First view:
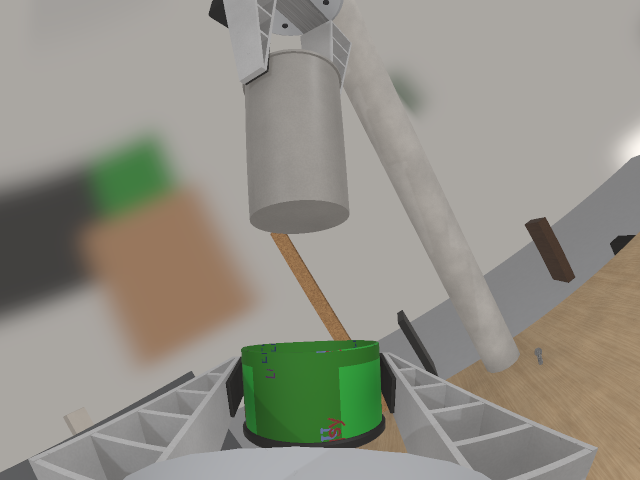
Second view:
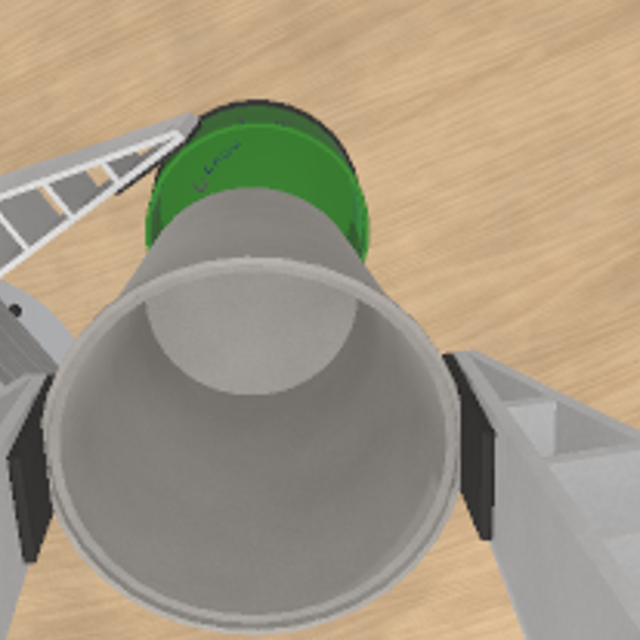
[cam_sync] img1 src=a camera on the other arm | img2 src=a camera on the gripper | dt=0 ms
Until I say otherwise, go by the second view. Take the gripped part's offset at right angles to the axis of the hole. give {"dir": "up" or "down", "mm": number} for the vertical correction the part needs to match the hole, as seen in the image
{"dir": "down", "mm": 2}
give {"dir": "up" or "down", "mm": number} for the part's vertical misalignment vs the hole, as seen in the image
{"dir": "up", "mm": 2}
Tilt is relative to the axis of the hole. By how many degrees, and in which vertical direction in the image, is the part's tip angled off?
2° down
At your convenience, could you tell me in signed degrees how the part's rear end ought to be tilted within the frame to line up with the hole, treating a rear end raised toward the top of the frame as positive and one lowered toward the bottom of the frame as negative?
-2°
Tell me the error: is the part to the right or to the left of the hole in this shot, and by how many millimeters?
To the left, 2 millimeters
